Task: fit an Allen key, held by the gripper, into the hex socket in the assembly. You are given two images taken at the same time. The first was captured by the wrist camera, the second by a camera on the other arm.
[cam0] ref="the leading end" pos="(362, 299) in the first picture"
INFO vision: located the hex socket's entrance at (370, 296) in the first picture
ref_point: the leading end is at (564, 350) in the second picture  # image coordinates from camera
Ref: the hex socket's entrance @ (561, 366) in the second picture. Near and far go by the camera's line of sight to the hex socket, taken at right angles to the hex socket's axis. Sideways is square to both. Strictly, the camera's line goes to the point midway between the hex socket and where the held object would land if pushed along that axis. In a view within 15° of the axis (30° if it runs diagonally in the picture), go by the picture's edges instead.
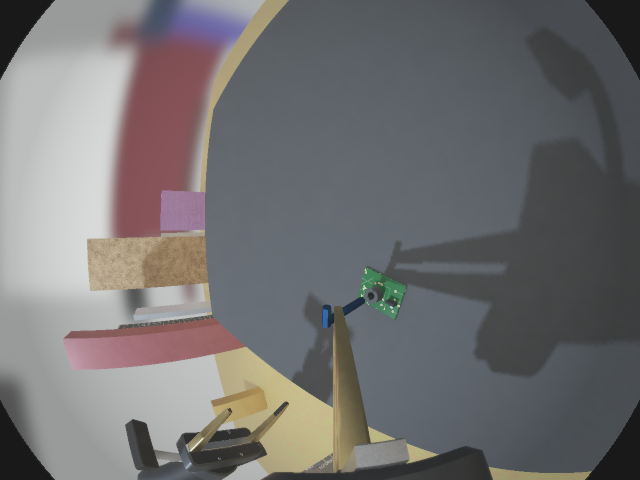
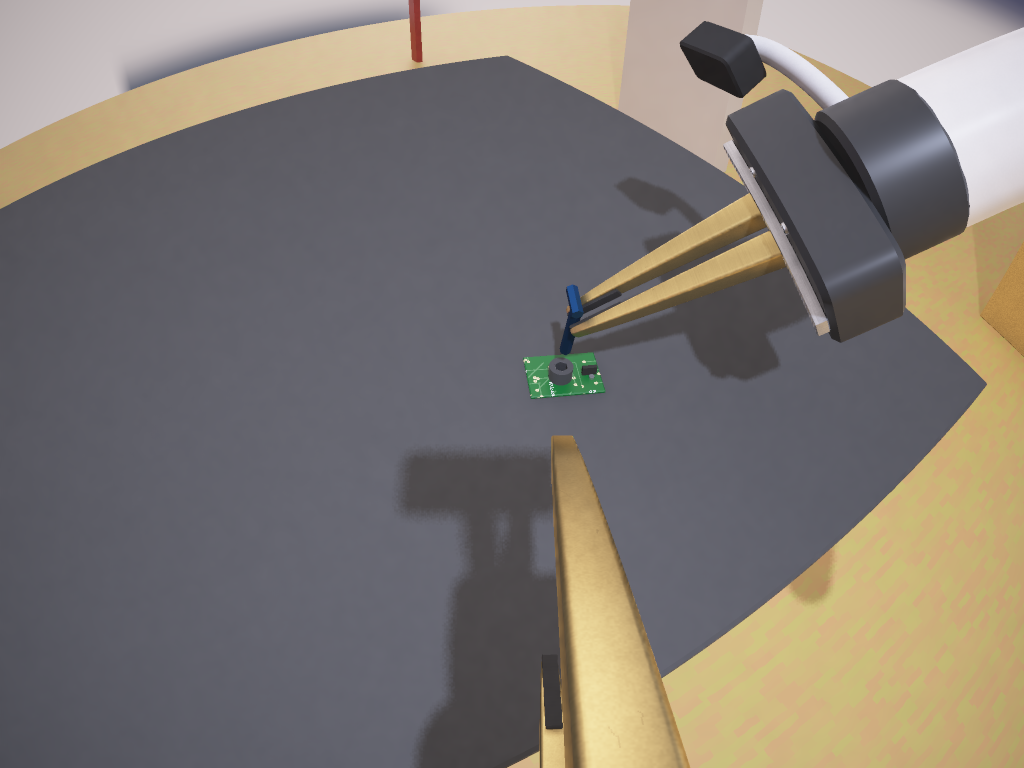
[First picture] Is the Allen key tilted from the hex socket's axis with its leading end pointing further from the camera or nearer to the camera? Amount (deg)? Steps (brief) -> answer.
Leading end at (362, 299)
30 mm back along its center line: (334, 317)
If it were straight, that would be at (334, 309)
The difference has a component of 3.9 px further from the camera
At about 0.98 px/mm, that's 3.9 / 0.98 = 4.0 mm
Its tail end leans asin(4.0 / 30) = 8° that way, so its leading end points nearer to the camera
Answer: Nearer, 8°

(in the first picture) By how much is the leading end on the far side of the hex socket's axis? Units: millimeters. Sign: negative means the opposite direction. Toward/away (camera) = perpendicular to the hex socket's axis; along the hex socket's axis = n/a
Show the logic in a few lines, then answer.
The first picture: leading end at (362, 299), hex socket at (370, 296)
The second picture: leading end at (564, 350), hex socket at (561, 366)
Let g be the gap along the axis, d the offset away from the first picture's camera, and s the offset downward in the first picture
s ≈ 0.6 mm
In the first picture it looks 6.6 mm out along the axis: 0.63 g + 0.78 d = 6.6
In the second picture it looks 8.2 mm out along the axis: 0.69 g - 0.61 d - 0.39 s = 8.2
Solving: g = 11.5 mm, d = -0.8 mm
Answer: -0.8

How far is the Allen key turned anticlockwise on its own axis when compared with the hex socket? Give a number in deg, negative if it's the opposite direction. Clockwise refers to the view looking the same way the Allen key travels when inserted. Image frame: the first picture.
0

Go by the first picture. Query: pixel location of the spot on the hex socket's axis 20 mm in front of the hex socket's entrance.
(354, 301)

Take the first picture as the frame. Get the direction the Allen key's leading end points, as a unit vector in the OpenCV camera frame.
[0.76, -0.24, 0.60]

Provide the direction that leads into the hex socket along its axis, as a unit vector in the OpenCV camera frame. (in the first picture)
[0.76, -0.02, 0.65]

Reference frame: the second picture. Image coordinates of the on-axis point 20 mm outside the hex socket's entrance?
(564, 339)

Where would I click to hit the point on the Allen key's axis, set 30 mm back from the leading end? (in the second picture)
(574, 317)

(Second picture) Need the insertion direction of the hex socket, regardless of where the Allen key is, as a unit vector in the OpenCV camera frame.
[-0.02, 0.66, 0.75]

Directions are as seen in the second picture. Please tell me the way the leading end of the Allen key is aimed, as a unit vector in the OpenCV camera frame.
[-0.07, 0.48, 0.87]

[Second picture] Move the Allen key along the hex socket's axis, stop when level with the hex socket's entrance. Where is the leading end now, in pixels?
(563, 365)

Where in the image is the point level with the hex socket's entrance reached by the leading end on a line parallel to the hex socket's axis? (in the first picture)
(371, 296)
